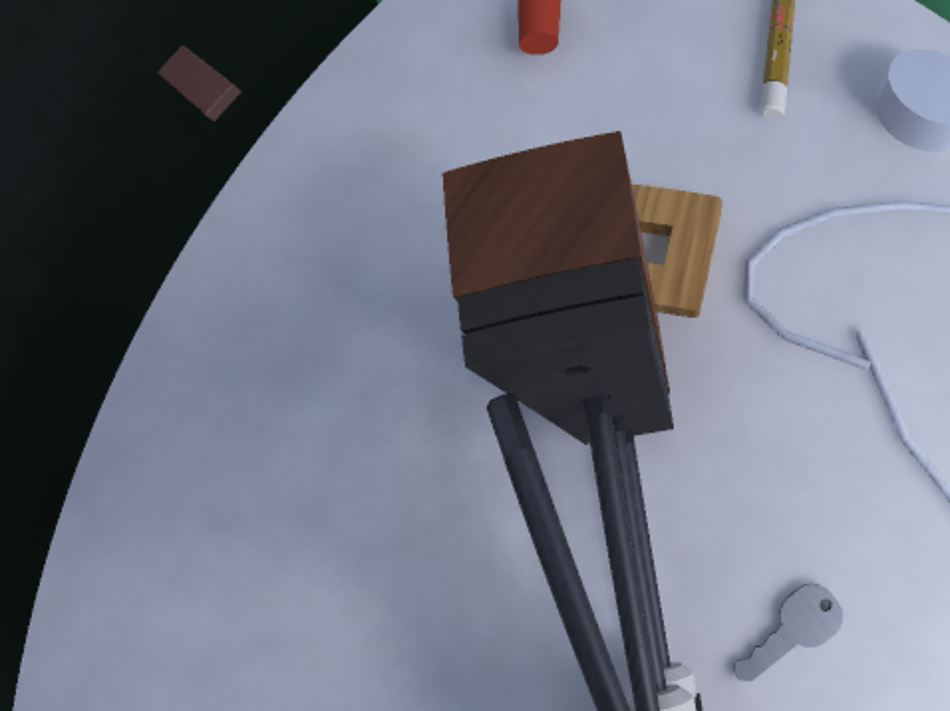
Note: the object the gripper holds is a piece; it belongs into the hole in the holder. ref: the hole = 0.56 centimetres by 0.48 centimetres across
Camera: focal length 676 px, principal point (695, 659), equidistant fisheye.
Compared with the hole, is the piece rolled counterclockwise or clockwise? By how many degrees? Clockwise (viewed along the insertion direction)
Can't tell exactly from this view: probably between 9° clockwise and 21° counterclockwise. A closer look or another angle would help.

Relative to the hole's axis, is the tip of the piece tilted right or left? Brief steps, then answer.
Tip at (500, 399)
50 mm back along its center line: (602, 681)
If it were straight, that would be at (551, 693)
The difference has a component of 52.9 px right
At about 5.96 px/mm, that's 52.9 / 5.96 = 8.9 mm
Its back end leans asin(8.9 / 50) = 10° that way, so its tip points left
Answer: Left
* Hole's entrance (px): (572, 371)
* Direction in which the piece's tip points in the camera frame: [-0.33, -0.92, -0.19]
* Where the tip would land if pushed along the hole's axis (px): (497, 379)
